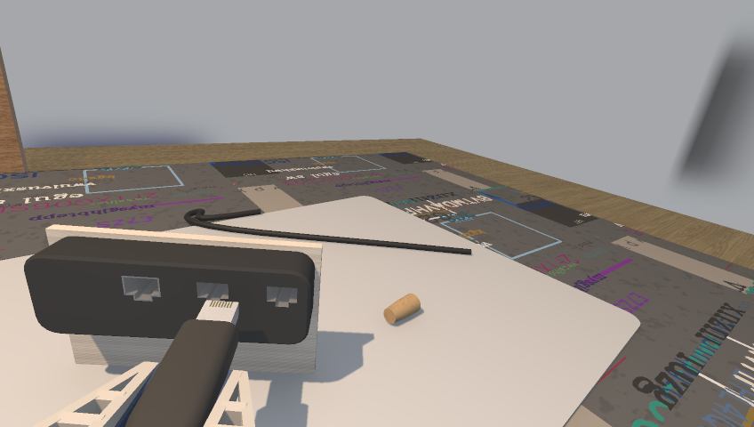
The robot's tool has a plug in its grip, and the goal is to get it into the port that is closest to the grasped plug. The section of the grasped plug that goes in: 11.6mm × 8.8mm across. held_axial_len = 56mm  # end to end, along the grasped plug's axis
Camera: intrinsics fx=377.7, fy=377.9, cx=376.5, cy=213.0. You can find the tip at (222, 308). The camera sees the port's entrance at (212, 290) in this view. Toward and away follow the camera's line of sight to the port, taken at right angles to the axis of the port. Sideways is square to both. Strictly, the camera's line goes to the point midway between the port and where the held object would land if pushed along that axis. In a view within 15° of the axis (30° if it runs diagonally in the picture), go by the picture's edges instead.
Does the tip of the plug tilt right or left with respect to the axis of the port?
left
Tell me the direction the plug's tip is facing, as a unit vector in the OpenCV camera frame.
[-0.11, -0.37, 0.92]
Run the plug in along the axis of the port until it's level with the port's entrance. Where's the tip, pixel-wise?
(228, 297)
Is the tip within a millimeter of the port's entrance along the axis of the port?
no
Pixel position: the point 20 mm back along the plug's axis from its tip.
(206, 344)
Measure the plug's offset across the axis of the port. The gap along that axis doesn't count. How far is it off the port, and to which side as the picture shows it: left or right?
7 mm to the right
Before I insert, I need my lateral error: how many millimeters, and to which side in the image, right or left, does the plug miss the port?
7 mm, right
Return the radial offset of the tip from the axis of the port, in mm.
7
